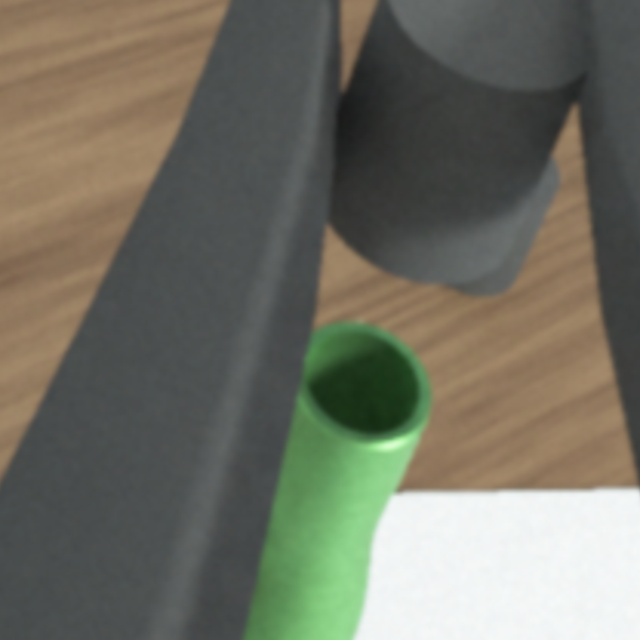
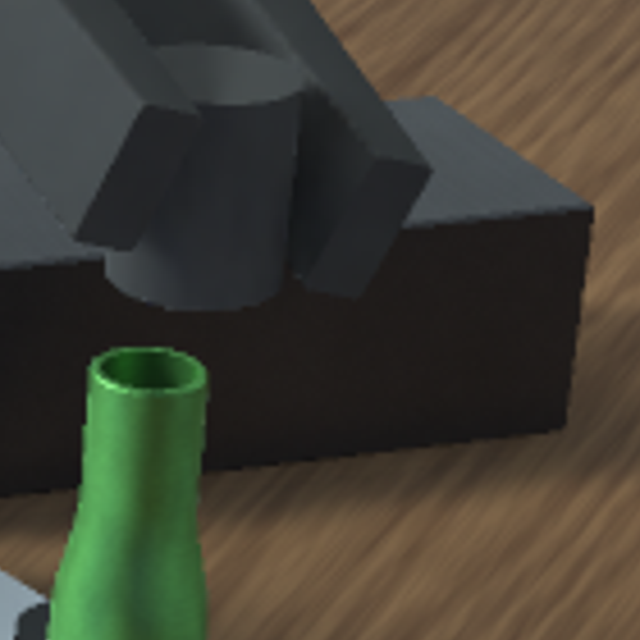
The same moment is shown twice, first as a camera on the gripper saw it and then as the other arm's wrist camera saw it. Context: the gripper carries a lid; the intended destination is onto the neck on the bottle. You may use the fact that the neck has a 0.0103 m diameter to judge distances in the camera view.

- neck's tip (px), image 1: [363, 381]
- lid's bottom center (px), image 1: [414, 200]
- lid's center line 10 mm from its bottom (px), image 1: [456, 97]
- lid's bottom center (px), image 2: [192, 278]
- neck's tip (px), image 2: [149, 369]
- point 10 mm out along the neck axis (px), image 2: [158, 264]
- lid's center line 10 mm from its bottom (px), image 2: [203, 167]
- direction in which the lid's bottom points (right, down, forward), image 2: [-0.01, 0.91, 0.41]
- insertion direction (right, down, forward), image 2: [-0.01, 0.91, 0.41]
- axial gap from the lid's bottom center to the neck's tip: 0.0112 m
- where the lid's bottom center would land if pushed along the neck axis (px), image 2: [182, 398]
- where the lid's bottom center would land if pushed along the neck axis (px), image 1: [369, 308]
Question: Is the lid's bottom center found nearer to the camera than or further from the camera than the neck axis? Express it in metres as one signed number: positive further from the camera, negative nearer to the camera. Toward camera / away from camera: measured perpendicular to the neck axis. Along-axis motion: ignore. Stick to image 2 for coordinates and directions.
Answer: -0.0055
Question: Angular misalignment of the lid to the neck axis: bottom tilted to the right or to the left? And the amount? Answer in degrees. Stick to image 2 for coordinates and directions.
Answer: 0.4 degrees left
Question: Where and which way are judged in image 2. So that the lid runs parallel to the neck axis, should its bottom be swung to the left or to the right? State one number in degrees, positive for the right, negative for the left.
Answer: 0.4
